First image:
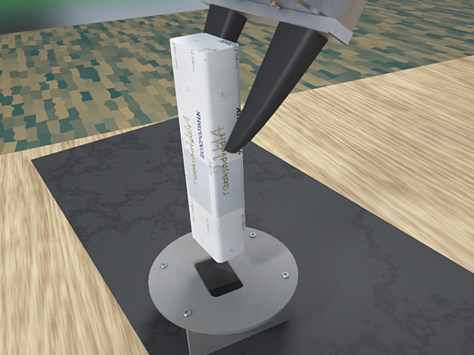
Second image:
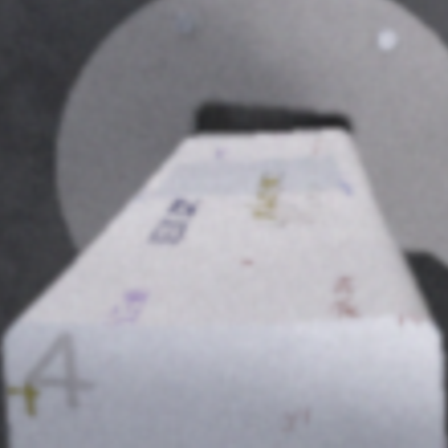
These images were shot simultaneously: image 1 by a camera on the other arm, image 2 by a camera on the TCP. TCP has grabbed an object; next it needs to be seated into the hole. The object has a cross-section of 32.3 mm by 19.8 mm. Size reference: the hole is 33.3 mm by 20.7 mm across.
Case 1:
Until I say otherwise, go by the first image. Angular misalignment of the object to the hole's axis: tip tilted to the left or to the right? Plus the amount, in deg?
0.0 degrees

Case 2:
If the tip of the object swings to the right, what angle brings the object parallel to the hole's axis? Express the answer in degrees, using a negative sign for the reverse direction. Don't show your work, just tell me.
0.0

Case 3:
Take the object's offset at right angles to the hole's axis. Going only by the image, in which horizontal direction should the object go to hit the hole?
Leftward

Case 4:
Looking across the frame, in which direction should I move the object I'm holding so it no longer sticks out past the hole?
To the left.

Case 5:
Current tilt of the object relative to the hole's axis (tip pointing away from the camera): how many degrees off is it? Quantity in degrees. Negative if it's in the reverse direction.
0.0

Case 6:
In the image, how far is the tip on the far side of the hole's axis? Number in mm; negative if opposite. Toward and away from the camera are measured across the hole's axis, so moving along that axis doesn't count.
+1

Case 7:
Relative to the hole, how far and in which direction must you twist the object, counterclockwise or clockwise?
Twist it 8.9° clockwise.

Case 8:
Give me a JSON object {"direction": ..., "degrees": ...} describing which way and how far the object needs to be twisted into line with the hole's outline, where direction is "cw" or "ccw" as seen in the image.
{"direction": "cw", "degrees": 8.9}
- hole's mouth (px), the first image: [218, 273]
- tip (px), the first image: [218, 242]
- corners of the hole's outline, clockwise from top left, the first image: [193, 262], [222, 252], [245, 285], [213, 297]
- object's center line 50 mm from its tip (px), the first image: [212, 169]
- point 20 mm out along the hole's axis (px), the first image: [216, 248]
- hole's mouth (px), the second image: [270, 154]
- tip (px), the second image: [268, 182]
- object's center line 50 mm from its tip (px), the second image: [258, 242]
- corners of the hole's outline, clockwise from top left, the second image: [197, 102], [353, 115], [344, 204], [186, 190]
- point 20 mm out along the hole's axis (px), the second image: [267, 169]
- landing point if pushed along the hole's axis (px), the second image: [271, 163]
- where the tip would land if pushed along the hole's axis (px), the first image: [220, 271]
